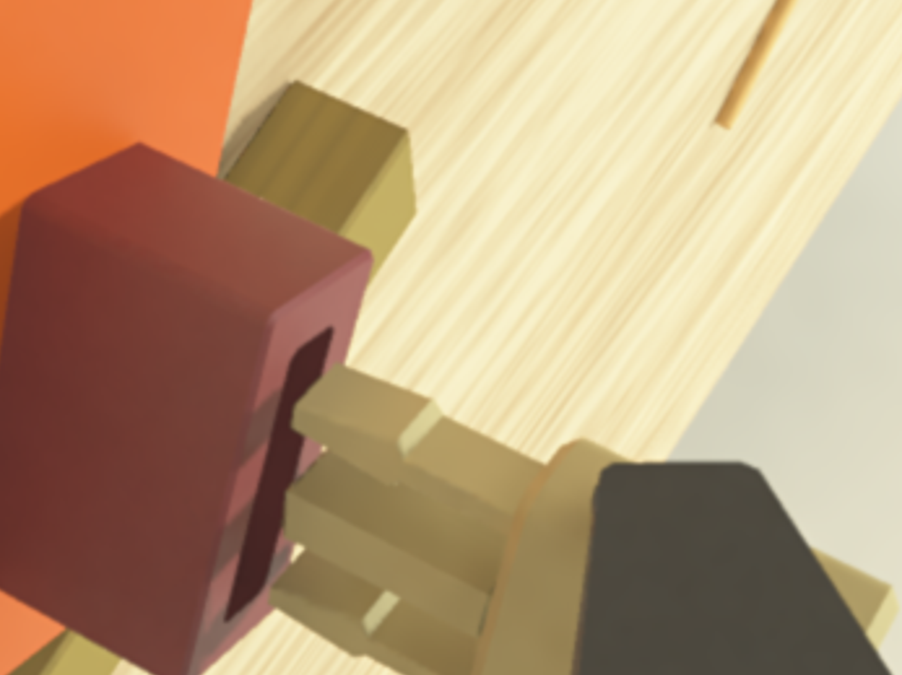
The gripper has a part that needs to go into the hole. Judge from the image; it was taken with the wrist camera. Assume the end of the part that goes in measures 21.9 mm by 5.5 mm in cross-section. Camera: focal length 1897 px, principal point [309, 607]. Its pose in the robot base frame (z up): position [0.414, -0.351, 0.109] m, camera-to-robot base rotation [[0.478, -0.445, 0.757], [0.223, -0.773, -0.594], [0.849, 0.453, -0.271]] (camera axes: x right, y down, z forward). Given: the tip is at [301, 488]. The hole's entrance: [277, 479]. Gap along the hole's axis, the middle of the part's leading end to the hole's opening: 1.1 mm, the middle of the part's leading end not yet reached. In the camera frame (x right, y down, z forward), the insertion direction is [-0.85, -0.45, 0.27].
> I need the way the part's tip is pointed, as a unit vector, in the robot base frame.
[0.00, 0.00, -1.00]

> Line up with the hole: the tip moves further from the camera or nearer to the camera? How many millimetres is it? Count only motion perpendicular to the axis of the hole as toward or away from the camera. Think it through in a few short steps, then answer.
Tip at [301, 488], hole at [277, 479]
Gap along the axis ≈ 1.1 mm
Pushed straight in, it lands at [287, 481]
Its miss has a component of 10.1 px further from the camera
Scale that way ≈ 4.6 px/mm
Offset = 10.1 / 4.6 = 2.2 mm
Final answer: 2.2 mm nearer

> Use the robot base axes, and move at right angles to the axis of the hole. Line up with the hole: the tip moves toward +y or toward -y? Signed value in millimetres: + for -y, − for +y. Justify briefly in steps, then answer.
Move toward the bottom of the picture ≈ 0.2 mm, along [-0.57, -0.82, 0.00]
Move further from the camera ≈ -2.2 mm, along [0.82, -0.57, 0.00]
y: 0.2 × -0.82 + -2.2 × -0.57 = 1.1 mm
Final answer: -1.1

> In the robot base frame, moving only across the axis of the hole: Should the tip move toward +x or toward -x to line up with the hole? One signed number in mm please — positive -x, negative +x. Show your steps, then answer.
Move toward the bottom of the picture ≈ 0.2 mm, along [-0.57, -0.82, 0.00]
Move further from the camera ≈ -2.2 mm, along [0.82, -0.57, 0.00]
x: 0.2 × -0.57 + -2.2 × 0.82 = -1.9 mm
Final answer: 1.9

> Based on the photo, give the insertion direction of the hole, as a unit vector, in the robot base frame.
[0.00, 0.00, -1.00]

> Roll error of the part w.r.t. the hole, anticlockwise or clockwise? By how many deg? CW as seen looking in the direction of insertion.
13° anticlockwise

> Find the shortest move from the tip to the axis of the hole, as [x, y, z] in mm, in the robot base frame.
[-1.9, 1.1, 0.0]

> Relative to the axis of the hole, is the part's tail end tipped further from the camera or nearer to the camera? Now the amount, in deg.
0°
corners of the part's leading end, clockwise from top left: [338, 359], [307, 560], [267, 606], [294, 405]
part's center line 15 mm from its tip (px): [493, 587]
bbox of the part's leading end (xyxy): [267, 359, 338, 606]
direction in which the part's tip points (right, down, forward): [-0.85, -0.45, 0.27]
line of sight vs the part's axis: 72°
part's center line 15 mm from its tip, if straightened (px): [493, 587]
